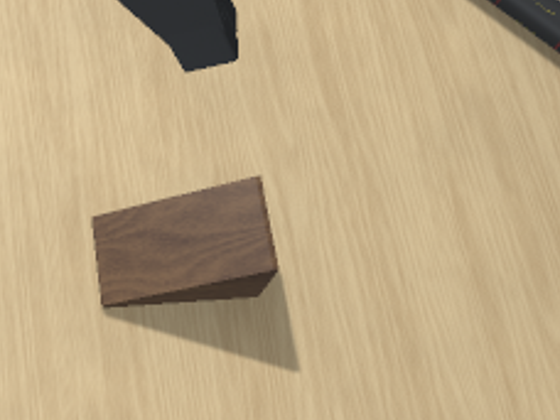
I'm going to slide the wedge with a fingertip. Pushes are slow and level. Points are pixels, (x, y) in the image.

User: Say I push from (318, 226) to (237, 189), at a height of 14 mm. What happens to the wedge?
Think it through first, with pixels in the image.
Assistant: In the image, it goes mostly left.
The center of mass is at (199, 246). Projected to the push's height, it's at (201, 242).
The push's line passes above the center of mass.
Pushing left, above the center of mass, turns it counterclockwise.
Answer: It slides, and turns counterclockwise by about 30° (seen from above).
